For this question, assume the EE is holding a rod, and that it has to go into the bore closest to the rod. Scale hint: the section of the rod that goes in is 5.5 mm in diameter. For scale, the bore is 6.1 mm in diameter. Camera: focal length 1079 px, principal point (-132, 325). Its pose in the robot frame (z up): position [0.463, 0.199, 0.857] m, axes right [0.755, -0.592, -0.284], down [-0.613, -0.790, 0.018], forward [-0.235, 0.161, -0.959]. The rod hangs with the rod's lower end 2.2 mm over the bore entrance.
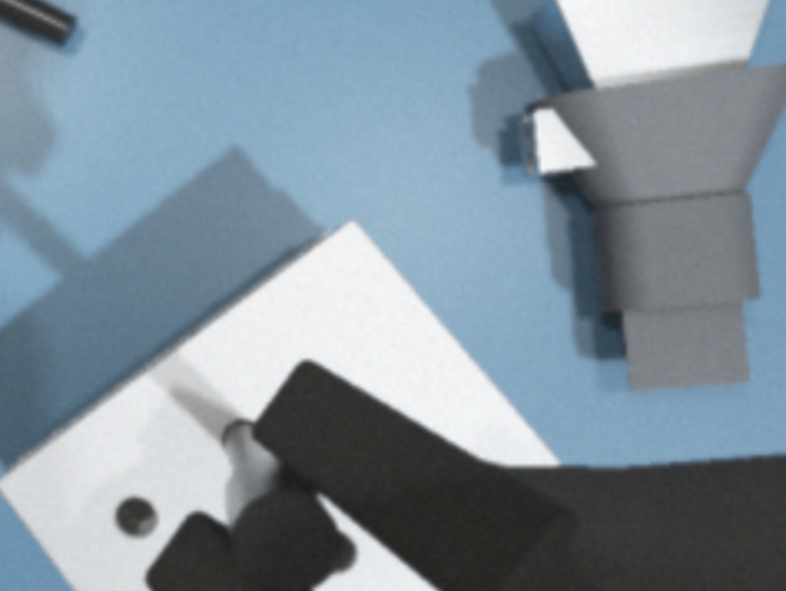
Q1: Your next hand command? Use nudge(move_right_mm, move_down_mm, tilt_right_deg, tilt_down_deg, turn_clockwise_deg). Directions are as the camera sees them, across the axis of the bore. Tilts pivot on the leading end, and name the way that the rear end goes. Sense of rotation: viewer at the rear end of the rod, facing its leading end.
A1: nudge(0.1, -0.1, 0, 0, 0)
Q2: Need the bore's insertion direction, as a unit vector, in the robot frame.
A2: [0.00, 0.00, -1.00]
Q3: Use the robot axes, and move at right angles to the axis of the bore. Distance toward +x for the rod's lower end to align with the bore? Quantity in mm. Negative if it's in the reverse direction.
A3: 0
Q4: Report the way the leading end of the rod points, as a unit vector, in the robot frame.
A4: [0.00, 0.00, -1.00]
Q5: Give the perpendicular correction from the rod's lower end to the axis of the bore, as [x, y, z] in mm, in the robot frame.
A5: [0.1, 0.0, 0.0]
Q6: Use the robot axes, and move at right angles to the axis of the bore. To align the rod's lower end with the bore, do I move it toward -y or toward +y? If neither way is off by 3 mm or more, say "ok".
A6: ok
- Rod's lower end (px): (244, 443)
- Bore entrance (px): (244, 441)
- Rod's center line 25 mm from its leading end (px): (255, 468)
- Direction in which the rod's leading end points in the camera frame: [0.28, -0.02, 0.96]
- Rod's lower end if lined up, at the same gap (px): (245, 442)
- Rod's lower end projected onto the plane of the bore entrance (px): (244, 441)
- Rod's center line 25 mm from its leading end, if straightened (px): (255, 468)
